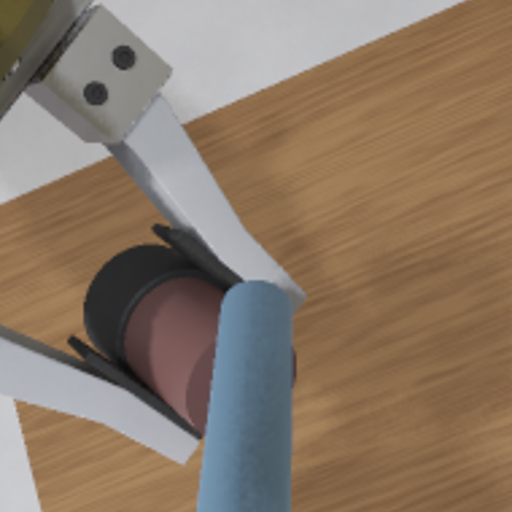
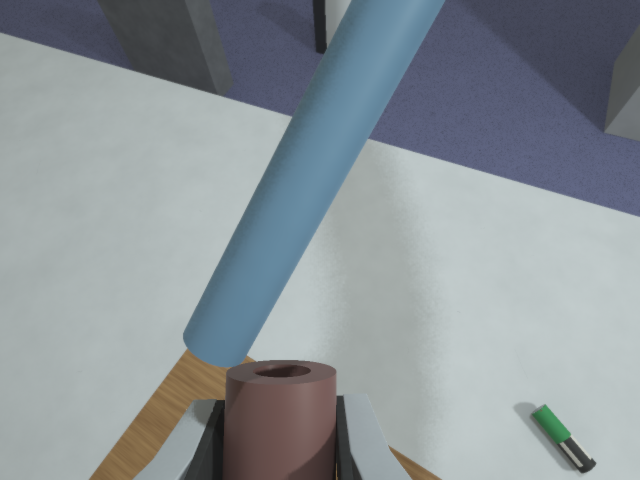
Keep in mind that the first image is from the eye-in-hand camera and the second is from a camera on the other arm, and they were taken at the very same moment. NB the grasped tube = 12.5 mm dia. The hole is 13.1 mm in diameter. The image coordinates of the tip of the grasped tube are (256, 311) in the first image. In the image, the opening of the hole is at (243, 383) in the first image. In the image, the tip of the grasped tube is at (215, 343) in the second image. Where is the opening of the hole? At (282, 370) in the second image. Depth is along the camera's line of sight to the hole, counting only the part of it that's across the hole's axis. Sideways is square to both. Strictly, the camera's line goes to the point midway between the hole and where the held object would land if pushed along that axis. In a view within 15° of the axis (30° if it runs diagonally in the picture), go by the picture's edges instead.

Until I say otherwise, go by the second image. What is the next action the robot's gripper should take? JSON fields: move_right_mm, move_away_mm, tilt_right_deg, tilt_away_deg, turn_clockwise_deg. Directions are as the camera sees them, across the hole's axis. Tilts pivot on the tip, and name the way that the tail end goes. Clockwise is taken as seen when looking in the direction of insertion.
{"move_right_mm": 13.8, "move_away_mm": 13.0, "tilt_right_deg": -24, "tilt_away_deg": 25, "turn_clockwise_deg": 0}
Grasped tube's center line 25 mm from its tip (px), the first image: (251, 393)
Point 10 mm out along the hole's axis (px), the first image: (271, 406)
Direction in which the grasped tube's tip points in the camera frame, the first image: [-0.02, -0.56, 0.83]
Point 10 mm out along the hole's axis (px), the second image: (283, 325)
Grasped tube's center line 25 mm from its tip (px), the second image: (275, 231)
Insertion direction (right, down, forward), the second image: [-0.01, 0.99, -0.11]
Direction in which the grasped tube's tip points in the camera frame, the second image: [-0.48, 0.85, 0.22]
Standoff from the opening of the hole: 8.1 mm
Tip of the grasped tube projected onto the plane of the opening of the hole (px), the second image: (213, 387)
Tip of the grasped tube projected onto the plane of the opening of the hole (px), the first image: (232, 295)
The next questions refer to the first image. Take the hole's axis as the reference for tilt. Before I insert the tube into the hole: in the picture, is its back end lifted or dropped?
Dropped
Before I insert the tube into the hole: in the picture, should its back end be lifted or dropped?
Lifted
